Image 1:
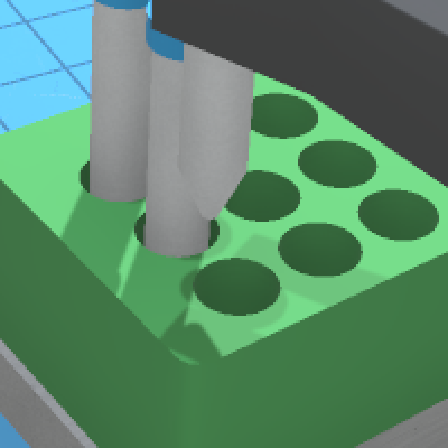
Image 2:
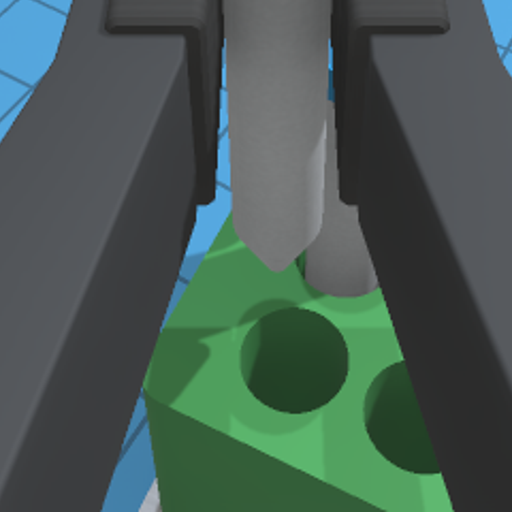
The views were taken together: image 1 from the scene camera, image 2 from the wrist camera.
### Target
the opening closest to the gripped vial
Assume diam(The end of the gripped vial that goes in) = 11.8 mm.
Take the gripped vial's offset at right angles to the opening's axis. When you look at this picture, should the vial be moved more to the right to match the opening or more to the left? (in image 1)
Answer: right
